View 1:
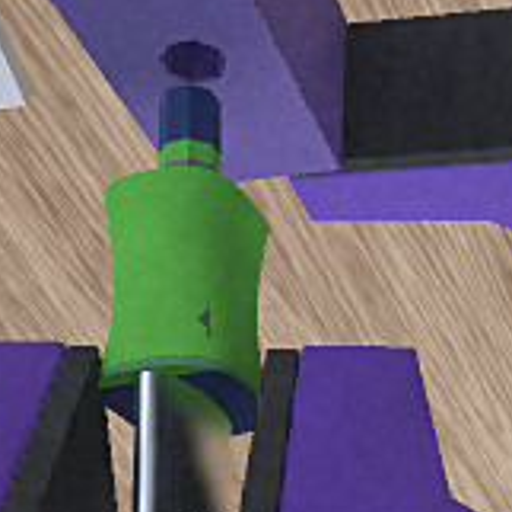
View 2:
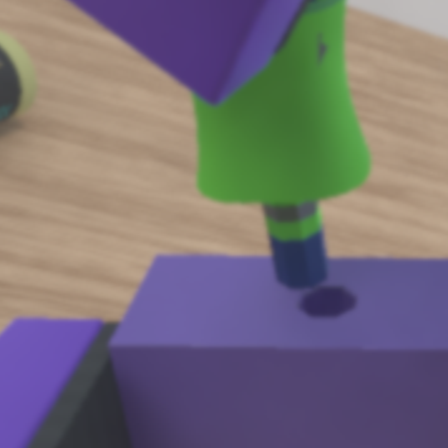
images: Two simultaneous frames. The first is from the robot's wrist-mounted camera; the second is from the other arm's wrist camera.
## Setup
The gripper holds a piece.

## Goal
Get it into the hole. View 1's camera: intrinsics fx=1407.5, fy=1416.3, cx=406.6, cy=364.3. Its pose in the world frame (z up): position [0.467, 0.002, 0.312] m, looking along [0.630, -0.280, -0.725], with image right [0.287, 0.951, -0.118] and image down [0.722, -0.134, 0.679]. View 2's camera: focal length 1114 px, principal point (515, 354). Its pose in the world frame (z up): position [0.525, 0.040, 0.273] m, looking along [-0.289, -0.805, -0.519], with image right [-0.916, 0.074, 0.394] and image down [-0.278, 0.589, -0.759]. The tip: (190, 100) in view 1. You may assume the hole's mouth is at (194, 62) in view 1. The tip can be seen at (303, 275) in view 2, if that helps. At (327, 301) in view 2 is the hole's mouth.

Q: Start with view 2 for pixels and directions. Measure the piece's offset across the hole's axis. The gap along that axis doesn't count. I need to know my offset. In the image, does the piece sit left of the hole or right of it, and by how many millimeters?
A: Left of it, 1.8 mm
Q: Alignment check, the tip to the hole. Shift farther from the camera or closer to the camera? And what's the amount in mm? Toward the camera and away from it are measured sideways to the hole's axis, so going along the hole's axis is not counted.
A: 1.3 mm closer
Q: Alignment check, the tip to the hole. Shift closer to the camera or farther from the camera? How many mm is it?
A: 1.3 mm closer
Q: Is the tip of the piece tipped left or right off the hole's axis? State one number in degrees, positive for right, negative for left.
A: 3
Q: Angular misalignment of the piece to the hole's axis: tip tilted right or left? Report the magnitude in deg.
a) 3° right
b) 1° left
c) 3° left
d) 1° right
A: a
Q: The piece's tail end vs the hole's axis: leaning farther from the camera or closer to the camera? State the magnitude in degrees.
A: 3° closer
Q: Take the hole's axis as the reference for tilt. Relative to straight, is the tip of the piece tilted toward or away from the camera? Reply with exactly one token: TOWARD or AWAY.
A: AWAY
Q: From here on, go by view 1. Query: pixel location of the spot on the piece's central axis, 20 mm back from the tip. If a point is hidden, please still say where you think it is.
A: (186, 337)
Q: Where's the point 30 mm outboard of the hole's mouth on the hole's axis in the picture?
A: (158, 427)
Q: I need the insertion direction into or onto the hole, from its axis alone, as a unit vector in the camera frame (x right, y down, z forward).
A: [0.01, -0.90, 0.43]
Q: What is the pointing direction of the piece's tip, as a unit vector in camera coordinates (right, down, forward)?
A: [-0.05, -0.91, 0.40]
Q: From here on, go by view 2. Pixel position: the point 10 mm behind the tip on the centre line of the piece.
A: (285, 171)
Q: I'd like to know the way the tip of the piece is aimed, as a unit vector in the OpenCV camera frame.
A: [0.03, 0.78, 0.62]
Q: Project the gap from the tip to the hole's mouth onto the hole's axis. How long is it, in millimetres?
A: 2.0 mm
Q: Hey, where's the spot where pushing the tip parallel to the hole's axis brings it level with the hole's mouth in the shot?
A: (305, 295)
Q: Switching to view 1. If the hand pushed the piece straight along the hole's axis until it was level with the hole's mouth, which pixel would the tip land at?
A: (192, 79)
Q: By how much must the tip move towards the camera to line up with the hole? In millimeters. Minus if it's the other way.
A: 2.2
